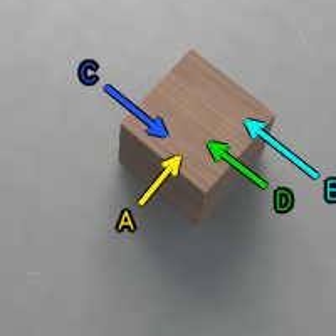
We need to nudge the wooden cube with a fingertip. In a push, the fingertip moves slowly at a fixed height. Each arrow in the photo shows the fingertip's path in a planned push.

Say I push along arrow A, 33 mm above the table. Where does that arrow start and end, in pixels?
From [141, 202] to [177, 158]

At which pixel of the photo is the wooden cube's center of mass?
[194, 139]

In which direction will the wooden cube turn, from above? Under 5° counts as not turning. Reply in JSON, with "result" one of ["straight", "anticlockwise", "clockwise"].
{"result": "straight"}
